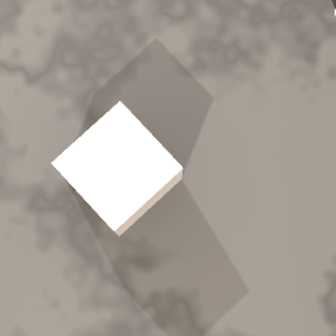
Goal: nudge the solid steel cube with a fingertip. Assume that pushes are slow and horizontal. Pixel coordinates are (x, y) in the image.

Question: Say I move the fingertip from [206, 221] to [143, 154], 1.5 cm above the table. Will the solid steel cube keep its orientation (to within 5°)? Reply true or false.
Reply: false
